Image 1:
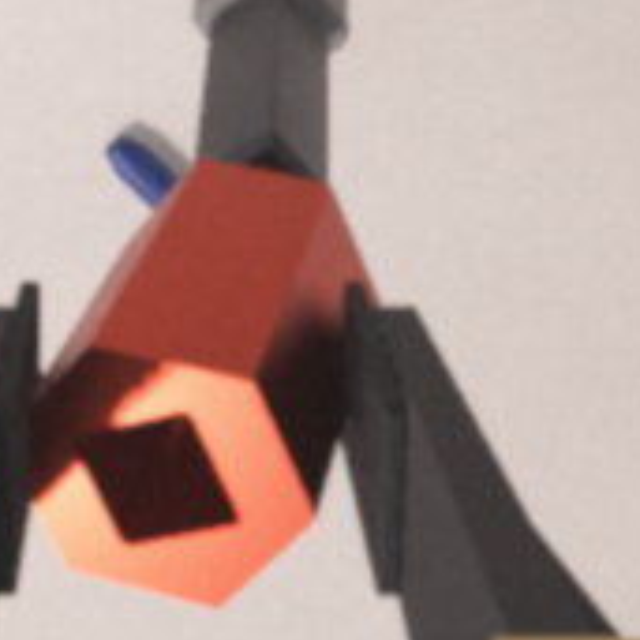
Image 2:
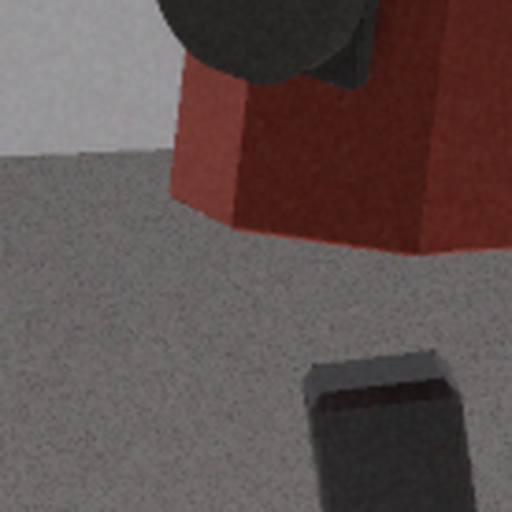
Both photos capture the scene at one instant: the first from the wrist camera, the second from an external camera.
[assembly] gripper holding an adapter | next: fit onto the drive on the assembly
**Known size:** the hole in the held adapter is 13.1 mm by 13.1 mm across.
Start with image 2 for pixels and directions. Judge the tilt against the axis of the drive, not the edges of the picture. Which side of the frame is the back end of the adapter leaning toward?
Right
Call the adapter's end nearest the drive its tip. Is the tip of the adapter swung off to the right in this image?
No.
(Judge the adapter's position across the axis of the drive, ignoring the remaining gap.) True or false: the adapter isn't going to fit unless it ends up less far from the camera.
True
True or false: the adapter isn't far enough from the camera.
False
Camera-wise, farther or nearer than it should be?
Farther
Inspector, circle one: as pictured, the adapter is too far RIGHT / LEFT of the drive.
Left
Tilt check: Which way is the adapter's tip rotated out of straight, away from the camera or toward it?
The tip is rotated 3° toward the camera.
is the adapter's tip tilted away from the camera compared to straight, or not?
no
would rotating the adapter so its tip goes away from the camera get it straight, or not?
yes
